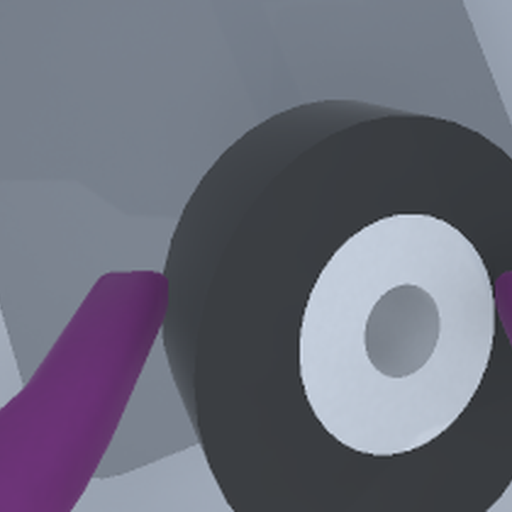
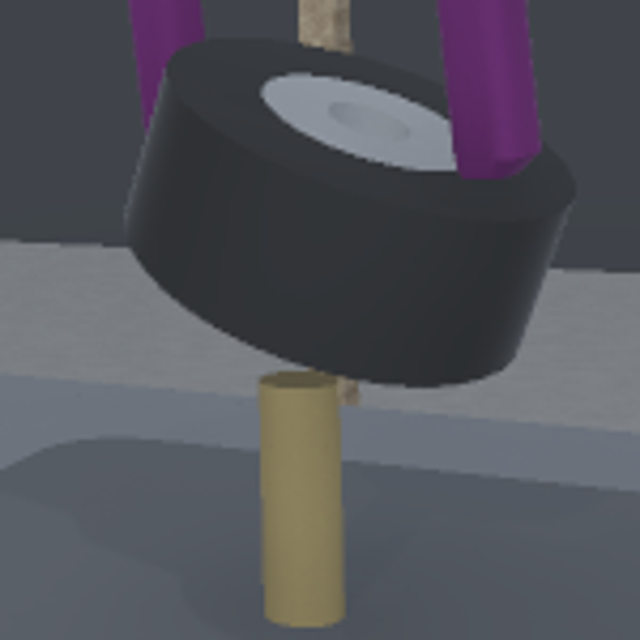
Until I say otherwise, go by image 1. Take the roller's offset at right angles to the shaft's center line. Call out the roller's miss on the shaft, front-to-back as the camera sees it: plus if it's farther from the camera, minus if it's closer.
-2 mm
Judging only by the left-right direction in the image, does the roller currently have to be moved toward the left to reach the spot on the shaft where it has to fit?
Yes
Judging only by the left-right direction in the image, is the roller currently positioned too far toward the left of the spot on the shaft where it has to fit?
No
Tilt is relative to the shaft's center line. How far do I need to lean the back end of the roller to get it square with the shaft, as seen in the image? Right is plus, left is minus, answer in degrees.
-23°
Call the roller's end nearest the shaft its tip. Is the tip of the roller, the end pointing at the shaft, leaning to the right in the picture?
No
